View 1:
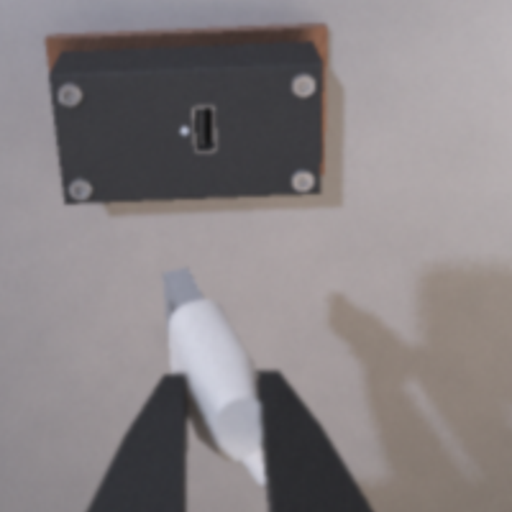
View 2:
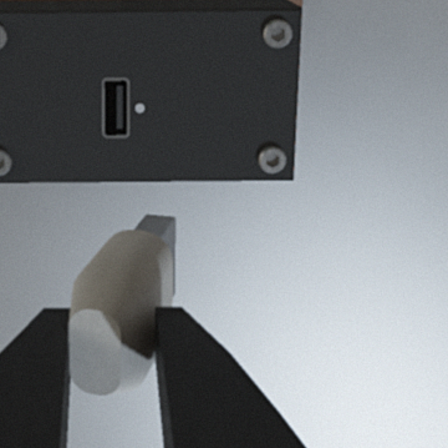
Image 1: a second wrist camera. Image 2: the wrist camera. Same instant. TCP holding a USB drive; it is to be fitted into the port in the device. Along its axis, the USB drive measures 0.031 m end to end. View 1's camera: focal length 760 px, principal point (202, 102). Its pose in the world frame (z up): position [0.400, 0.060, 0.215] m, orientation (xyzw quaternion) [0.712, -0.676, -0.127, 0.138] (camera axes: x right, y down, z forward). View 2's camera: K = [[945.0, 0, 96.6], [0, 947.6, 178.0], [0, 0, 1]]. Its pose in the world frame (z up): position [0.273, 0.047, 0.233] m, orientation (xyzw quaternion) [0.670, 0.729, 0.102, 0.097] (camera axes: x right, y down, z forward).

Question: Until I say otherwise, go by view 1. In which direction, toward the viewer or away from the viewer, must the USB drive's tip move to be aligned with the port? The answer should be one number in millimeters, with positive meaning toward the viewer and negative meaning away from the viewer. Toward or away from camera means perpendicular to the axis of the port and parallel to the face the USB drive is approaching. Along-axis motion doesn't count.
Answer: -4
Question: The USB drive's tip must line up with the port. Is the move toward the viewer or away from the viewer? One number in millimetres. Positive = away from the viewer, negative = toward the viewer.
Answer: 4
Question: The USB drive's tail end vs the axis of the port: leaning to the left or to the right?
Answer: right
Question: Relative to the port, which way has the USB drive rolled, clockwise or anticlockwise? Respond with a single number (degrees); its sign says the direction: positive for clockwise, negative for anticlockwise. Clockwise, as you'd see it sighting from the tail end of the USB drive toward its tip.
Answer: 0
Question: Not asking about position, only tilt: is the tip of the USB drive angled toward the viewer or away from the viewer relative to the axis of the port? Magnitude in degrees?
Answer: away, 2°
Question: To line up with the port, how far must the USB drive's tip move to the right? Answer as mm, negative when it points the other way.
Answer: 5
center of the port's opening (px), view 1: (204, 129)
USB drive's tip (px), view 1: (177, 299)
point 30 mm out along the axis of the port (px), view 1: (205, 180)
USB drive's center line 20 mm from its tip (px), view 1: (213, 375)
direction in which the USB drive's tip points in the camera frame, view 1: [-0.30, -0.33, 0.90]
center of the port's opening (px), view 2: (115, 108)
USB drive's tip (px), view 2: (160, 254)
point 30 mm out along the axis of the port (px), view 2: (118, 140)
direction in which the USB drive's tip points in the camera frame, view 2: [0.30, -0.28, 0.91]
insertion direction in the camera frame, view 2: [0.01, -0.28, 0.96]
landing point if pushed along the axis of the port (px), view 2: (139, 126)
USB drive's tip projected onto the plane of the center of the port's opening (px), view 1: (184, 116)
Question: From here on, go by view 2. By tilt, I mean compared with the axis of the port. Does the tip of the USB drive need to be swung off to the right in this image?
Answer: No.
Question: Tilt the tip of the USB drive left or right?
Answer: Left
